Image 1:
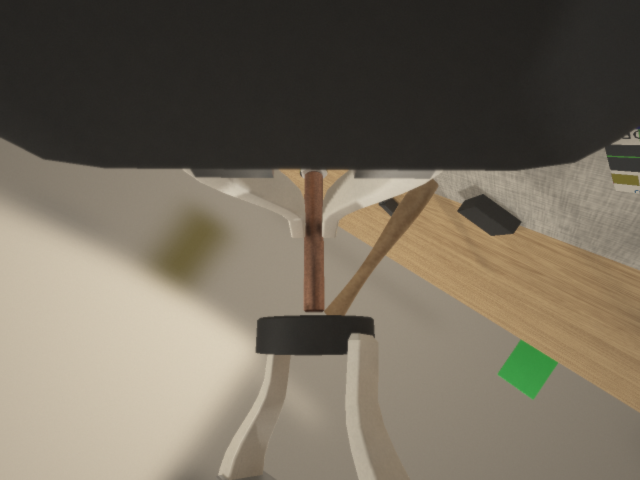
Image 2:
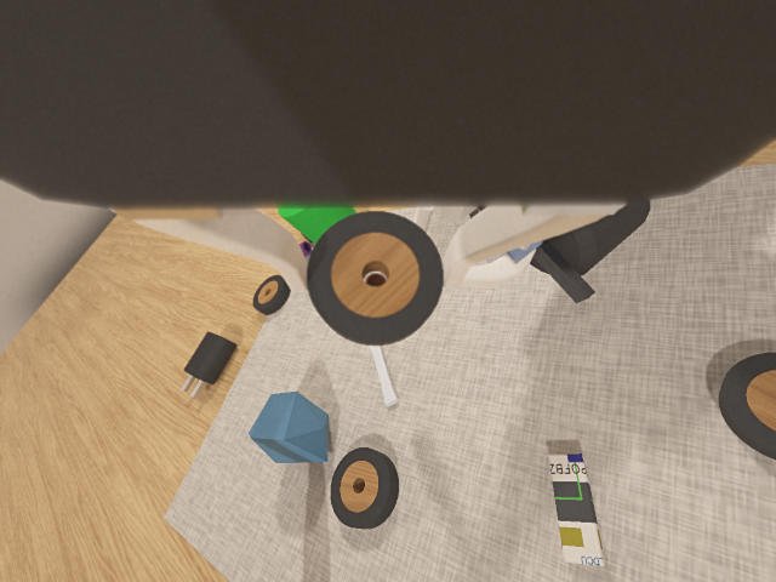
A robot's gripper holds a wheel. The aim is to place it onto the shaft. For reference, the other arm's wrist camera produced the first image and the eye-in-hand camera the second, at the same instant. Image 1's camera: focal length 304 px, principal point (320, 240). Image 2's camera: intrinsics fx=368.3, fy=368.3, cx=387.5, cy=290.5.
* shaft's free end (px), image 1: (314, 312)

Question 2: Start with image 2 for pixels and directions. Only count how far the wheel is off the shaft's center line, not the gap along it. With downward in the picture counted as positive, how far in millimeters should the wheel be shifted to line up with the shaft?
-0.8 mm

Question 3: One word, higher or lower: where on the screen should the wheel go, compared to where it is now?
higher
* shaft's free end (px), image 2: (375, 282)
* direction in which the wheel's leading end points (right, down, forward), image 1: [-0.01, -0.95, 0.30]
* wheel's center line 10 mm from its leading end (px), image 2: (375, 275)
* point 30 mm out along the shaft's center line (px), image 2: (375, 255)

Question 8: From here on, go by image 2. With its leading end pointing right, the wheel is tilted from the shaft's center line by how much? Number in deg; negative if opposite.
0

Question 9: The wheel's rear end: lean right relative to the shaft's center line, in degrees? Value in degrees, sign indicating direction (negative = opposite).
0
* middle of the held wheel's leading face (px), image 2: (375, 283)
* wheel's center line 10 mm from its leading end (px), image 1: (315, 346)
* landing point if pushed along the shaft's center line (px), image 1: (315, 312)
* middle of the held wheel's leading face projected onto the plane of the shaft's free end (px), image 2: (375, 285)
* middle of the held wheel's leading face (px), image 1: (315, 318)
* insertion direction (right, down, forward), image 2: [-0.03, 0.23, 0.97]
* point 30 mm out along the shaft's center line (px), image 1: (314, 400)
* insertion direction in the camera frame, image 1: [-0.01, -0.96, 0.29]
